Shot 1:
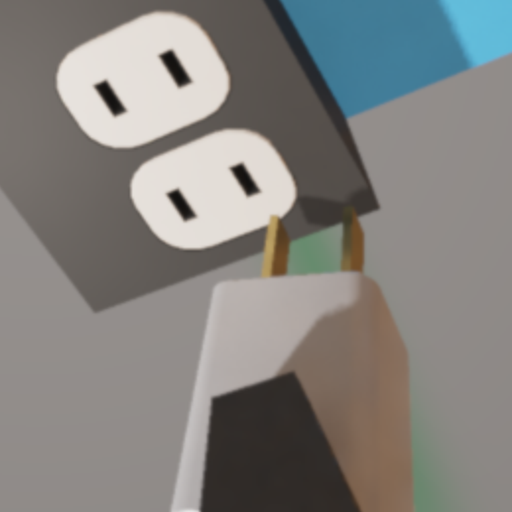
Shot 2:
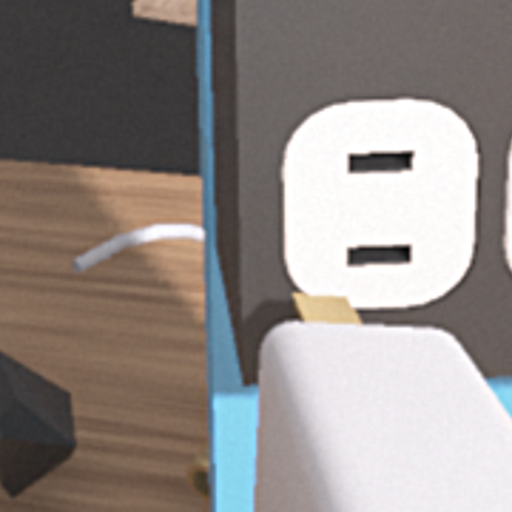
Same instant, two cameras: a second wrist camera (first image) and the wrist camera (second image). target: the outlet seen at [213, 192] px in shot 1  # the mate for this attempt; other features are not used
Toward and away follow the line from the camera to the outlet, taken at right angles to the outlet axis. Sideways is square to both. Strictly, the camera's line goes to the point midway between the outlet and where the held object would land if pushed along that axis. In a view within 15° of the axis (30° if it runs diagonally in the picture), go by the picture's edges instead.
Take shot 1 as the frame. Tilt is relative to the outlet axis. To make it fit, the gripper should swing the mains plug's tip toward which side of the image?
Left

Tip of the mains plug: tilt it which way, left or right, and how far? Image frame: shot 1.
14° to the left

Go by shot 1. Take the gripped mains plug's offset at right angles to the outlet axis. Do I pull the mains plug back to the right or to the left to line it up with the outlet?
left

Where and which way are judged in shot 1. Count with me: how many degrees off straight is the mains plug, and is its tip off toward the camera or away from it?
3 degrees, toward the camera.

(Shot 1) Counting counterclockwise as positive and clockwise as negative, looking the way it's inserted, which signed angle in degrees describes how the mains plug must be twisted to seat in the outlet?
6°

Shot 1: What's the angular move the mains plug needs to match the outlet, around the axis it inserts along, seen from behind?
6 degrees counterclockwise

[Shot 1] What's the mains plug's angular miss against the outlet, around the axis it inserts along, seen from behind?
6 degrees clockwise
